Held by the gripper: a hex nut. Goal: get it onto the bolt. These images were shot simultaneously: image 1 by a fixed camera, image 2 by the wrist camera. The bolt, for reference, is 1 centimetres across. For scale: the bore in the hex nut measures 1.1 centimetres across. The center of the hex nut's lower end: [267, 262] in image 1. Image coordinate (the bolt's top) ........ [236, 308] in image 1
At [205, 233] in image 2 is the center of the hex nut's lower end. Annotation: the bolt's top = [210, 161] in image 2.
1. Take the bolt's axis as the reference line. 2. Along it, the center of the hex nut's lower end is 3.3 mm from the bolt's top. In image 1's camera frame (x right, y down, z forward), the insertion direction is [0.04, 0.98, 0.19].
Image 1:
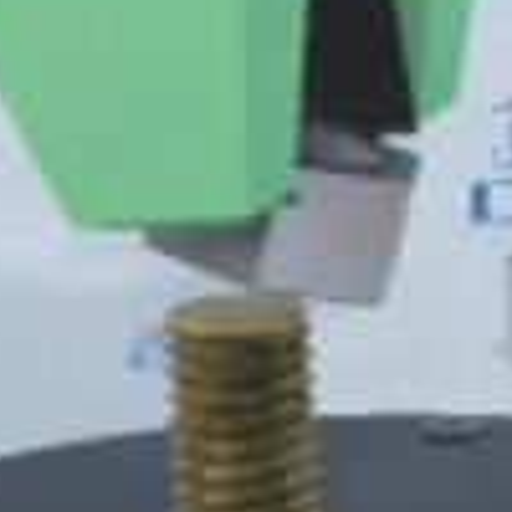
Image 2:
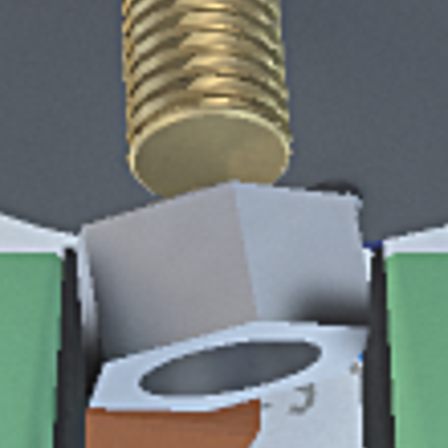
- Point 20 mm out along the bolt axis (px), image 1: [220, 9]
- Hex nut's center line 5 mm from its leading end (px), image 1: [285, 190]
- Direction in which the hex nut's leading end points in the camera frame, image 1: [-0.25, 0.95, 0.18]
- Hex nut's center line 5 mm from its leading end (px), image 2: [220, 312]
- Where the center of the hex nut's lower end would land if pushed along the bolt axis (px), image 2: [202, 188]
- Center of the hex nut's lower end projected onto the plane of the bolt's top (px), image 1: [270, 312]
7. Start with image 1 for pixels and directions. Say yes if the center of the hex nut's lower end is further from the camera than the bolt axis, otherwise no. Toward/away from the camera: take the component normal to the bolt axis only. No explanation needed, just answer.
No
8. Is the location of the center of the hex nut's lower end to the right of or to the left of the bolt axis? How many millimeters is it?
Right, 2 mm
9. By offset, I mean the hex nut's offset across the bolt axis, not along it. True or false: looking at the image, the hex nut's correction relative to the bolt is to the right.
False
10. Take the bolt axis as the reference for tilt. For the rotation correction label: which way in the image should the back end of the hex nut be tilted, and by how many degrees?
Left, 16.7°
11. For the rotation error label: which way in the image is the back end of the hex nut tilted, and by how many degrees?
Right, 16.7°
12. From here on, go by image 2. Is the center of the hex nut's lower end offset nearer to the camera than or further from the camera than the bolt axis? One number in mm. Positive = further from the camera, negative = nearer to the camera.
3
